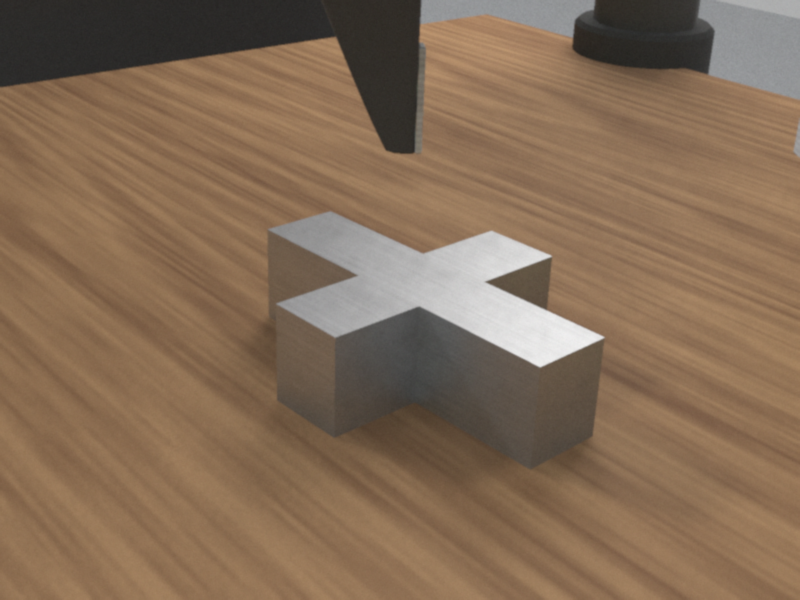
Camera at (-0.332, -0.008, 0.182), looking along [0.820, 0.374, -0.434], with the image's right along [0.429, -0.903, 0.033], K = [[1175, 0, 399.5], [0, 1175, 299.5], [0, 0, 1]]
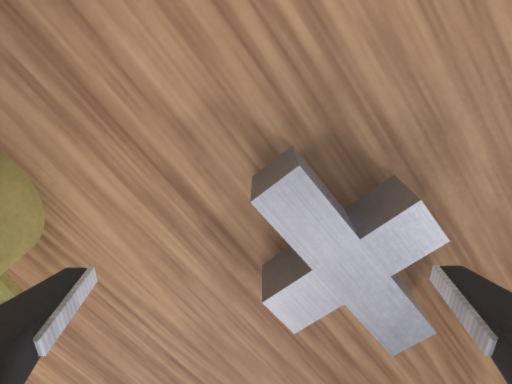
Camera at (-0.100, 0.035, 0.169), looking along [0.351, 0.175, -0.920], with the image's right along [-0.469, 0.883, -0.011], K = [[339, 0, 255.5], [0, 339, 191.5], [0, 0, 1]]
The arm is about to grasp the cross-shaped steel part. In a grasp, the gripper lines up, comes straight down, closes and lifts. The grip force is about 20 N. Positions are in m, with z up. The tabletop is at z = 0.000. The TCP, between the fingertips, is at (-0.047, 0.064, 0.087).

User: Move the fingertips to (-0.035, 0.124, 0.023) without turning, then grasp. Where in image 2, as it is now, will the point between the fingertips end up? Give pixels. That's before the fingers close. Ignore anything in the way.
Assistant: (353, 260)

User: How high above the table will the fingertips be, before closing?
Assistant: 0.023 m

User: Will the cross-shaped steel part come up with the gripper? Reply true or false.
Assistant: true

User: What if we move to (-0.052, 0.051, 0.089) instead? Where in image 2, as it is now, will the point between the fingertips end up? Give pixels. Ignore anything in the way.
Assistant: (229, 245)

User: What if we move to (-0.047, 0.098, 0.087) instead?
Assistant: (356, 315)

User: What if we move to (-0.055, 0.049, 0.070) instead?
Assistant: (230, 204)
